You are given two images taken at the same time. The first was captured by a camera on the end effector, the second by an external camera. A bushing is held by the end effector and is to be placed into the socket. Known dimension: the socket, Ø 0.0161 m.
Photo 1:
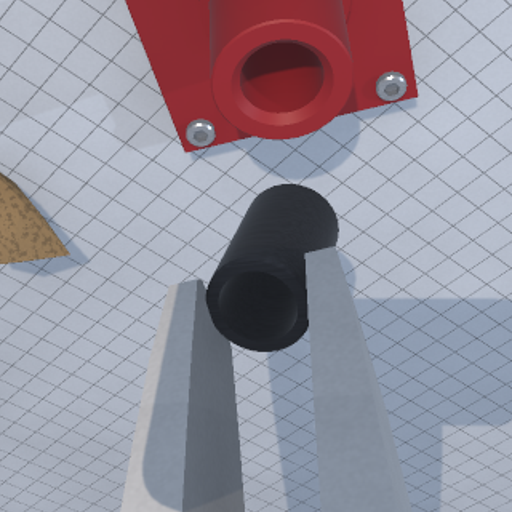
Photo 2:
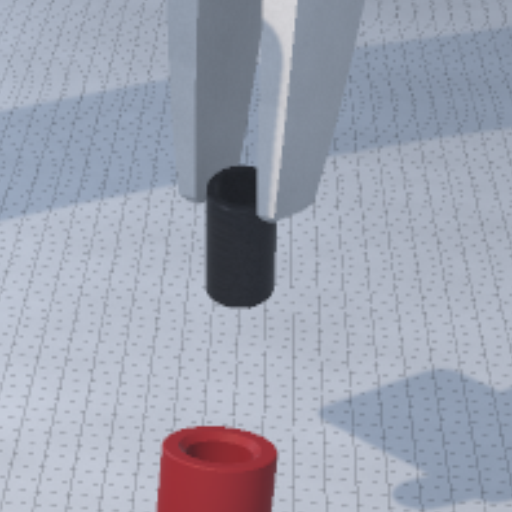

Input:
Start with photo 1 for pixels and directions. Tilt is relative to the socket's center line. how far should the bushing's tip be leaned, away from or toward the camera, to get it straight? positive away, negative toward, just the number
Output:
-20°
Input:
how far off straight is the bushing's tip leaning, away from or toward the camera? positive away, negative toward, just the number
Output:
+20°
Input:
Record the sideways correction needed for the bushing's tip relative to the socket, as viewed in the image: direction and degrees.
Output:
Left, 12°
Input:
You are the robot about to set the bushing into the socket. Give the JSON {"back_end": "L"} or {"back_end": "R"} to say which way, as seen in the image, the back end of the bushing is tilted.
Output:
{"back_end": "L"}
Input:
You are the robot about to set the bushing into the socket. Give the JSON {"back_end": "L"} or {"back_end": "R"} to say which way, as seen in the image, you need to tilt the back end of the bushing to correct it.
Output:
{"back_end": "R"}
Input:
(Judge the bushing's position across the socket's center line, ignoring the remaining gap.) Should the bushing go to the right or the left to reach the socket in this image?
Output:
The right
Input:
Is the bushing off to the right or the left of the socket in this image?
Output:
The left
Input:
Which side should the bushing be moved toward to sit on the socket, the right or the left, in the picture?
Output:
right
